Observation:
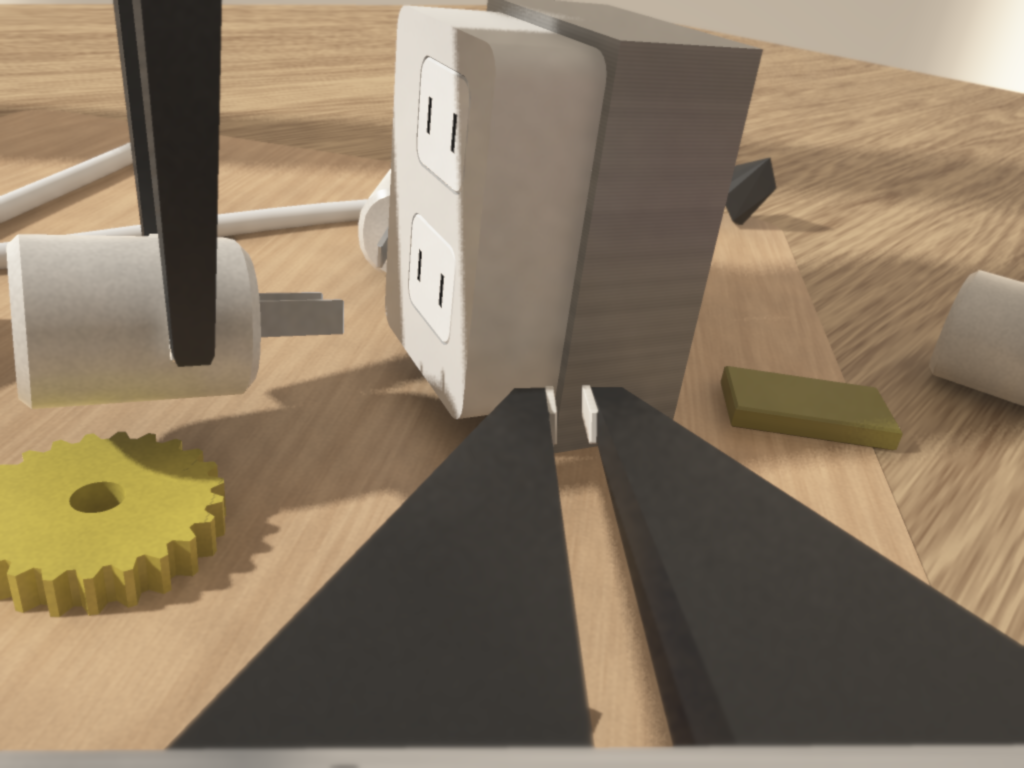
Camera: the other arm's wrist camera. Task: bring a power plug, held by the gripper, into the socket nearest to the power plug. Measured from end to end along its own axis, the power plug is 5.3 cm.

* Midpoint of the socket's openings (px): [430, 277]
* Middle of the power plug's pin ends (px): [332, 312]
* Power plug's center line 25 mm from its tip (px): [194, 316]
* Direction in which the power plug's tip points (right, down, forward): [0.87, -0.07, 0.49]
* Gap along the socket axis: 20.0 mm
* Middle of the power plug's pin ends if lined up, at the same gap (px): [330, 284]
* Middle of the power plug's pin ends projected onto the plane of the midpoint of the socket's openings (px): [431, 304]
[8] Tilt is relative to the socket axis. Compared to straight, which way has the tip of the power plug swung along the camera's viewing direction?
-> Away from the camera
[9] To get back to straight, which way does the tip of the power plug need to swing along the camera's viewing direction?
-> Toward the camera
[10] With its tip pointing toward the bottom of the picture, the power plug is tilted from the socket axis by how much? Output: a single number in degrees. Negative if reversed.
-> 3
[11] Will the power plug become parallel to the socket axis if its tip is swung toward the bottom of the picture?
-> No
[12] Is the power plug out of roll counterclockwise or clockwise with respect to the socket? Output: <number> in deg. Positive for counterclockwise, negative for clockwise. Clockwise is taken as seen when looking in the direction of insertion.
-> 18
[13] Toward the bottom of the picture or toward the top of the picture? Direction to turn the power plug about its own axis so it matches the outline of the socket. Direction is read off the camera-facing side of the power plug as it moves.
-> Down
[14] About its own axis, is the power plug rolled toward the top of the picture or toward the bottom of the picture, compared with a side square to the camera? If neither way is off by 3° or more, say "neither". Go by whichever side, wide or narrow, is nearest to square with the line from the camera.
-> Down
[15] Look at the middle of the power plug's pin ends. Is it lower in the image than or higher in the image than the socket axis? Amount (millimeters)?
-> 5.3 mm lower
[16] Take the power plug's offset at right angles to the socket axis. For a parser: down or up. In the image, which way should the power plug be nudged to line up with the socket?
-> up
